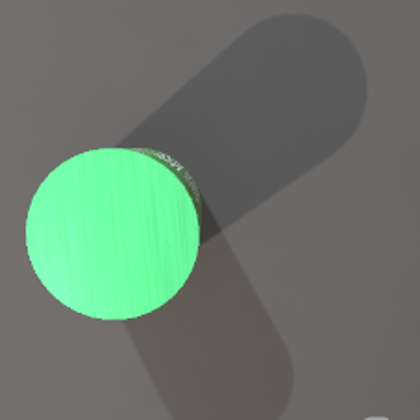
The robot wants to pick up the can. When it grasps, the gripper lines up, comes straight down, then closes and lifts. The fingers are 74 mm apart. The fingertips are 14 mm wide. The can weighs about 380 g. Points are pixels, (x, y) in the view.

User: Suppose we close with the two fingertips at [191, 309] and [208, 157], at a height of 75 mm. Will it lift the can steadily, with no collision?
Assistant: No
